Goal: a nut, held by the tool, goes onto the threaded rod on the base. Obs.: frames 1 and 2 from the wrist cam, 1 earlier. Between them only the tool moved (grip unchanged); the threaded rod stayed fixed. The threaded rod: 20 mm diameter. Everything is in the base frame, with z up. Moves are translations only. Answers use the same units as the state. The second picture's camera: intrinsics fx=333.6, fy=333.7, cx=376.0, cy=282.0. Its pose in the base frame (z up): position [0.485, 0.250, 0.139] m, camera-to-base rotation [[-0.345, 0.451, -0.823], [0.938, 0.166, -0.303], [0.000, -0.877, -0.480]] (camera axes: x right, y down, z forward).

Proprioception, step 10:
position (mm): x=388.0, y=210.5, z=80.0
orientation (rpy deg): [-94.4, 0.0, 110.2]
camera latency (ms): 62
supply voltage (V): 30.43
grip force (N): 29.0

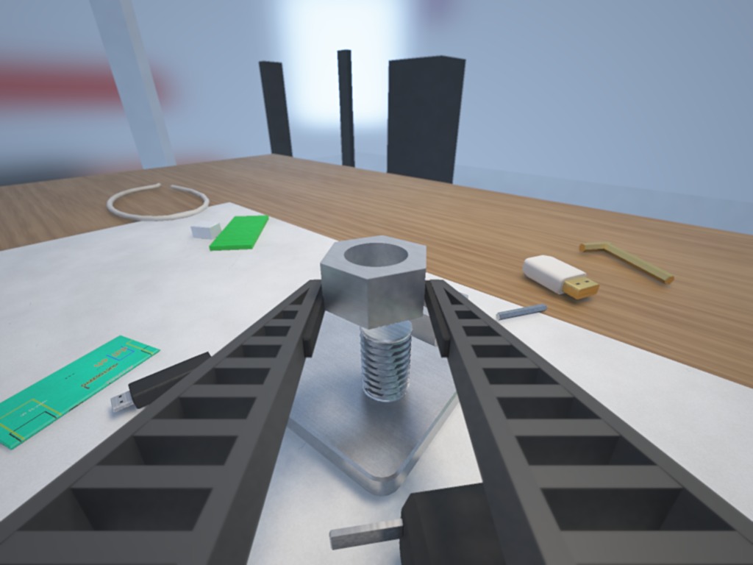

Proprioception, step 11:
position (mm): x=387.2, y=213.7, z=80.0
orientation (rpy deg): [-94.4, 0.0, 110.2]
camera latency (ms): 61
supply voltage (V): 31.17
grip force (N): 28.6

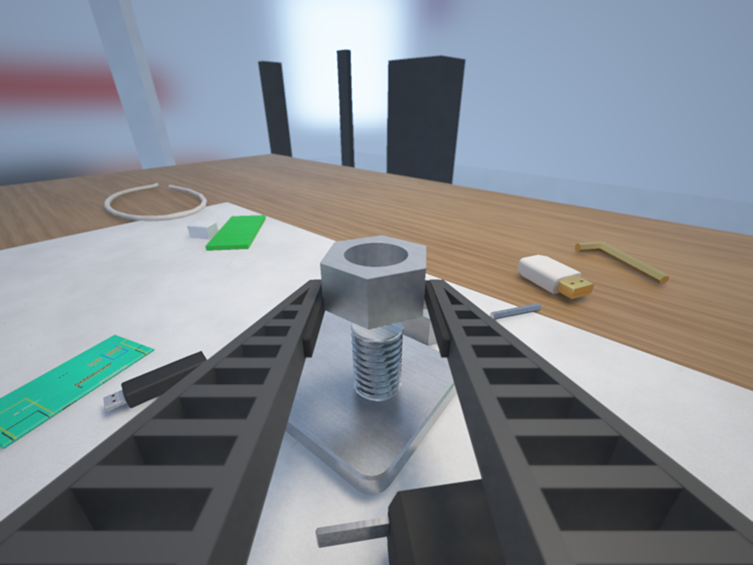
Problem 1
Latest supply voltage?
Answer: 31.17 V
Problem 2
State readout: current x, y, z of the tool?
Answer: x=387.2, y=213.7, z=80.0
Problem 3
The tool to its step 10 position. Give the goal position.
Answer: x=388.0, y=210.5, z=80.0
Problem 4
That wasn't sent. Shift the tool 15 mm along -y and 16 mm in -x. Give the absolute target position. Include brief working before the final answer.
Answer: Now at x=387.2, y=213.7, z=80.0
Move by x=-16.0, y=-15.0, z=0.0
x: 387.2 - 16.0 = 371.2
y: 213.7 - 15.0 = 198.7
z: 80.0 + 0.0 = 80.0
Answer: x=371.2, y=198.7, z=80.0
